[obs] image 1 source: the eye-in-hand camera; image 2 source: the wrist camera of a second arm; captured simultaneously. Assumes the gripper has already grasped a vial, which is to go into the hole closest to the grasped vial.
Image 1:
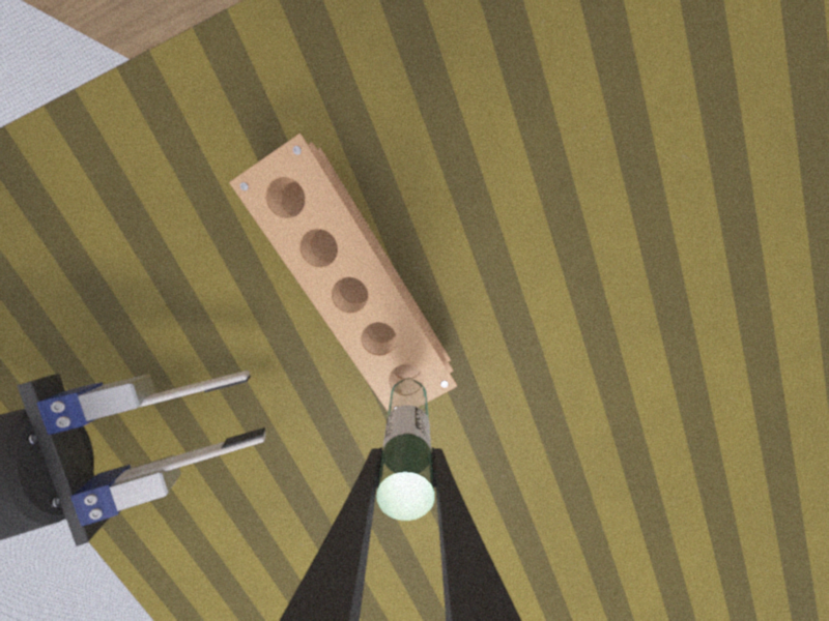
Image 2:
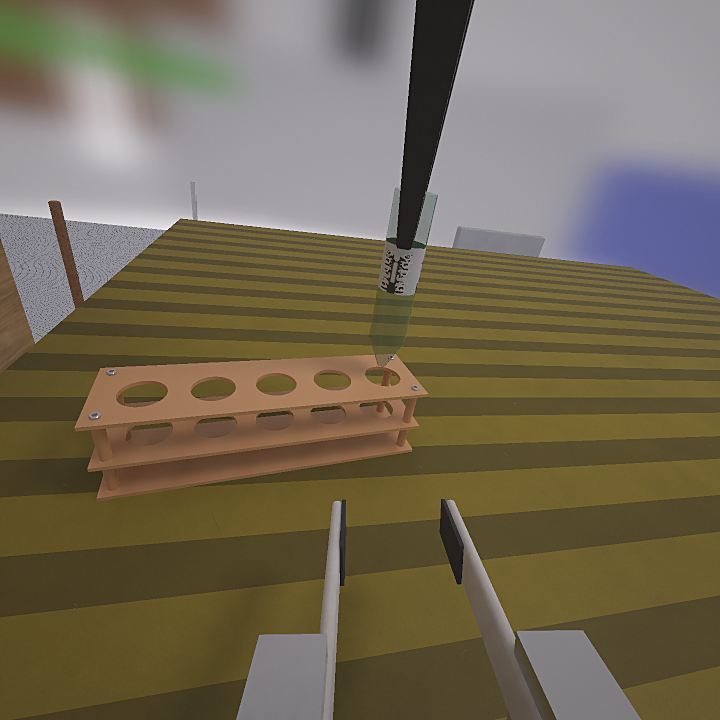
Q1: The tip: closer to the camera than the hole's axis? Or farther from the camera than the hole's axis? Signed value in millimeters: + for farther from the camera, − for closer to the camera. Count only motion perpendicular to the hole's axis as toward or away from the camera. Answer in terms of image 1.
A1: -2.1
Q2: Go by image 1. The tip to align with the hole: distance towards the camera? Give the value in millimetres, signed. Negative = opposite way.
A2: -2.1
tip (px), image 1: [409, 381]
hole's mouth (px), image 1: [405, 380]
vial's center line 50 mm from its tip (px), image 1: [407, 431]
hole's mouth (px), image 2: [382, 376]
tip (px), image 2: [381, 364]
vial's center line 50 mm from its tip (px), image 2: [399, 277]
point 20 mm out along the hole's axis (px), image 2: [389, 344]
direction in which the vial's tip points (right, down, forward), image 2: [-0.14, 0.86, 0.49]
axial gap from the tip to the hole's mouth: 5.9 mm
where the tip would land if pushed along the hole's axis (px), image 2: [379, 373]
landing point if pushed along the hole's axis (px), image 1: [409, 376]
